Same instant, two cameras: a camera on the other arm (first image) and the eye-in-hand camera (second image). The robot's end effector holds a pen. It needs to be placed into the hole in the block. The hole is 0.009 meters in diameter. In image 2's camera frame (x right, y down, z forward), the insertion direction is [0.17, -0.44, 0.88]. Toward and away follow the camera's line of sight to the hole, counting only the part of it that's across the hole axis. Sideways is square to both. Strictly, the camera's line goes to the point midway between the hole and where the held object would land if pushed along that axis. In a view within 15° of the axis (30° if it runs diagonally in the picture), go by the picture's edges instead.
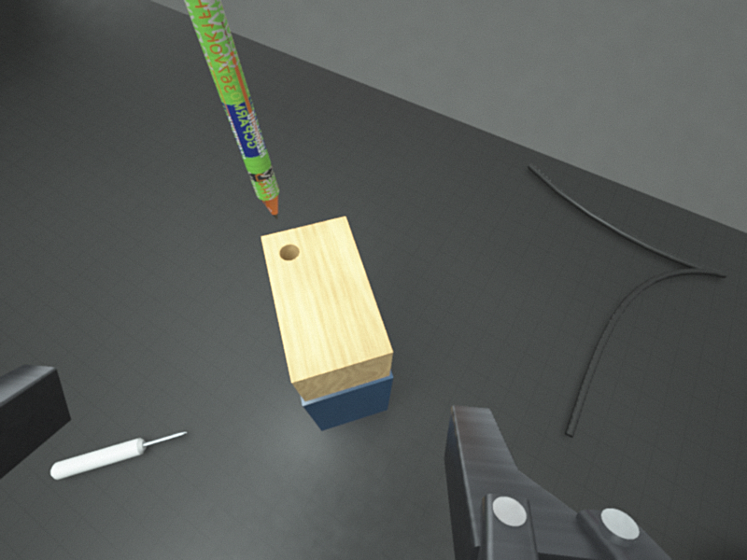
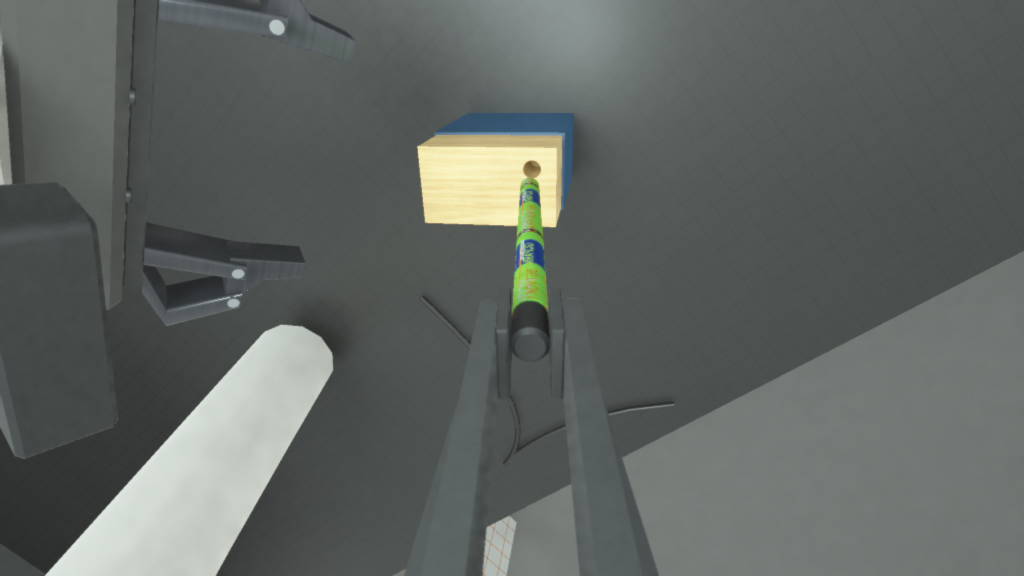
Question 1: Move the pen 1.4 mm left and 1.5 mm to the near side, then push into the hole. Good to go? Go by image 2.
Not yet. That move goes the wrong way. Swing the pen's tail end 7 degrees left and 4 degrees to the far side, pivoting on its leading end. Move the pen 1.4 mm left and 1.5 mm to the far side. Then guide it straight in.
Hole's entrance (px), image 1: [289, 252]
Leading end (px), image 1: [276, 218]
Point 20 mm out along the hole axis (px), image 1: [280, 224]
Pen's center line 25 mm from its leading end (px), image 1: [259, 167]
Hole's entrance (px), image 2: [531, 169]
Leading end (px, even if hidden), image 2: [529, 179]
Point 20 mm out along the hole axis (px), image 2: [526, 179]
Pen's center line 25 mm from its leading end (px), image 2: [529, 194]
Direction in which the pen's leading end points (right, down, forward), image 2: [0.03, -0.43, 0.90]
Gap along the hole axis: 22.0 mm
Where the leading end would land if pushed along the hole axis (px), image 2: [535, 168]
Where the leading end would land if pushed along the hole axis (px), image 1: [287, 249]
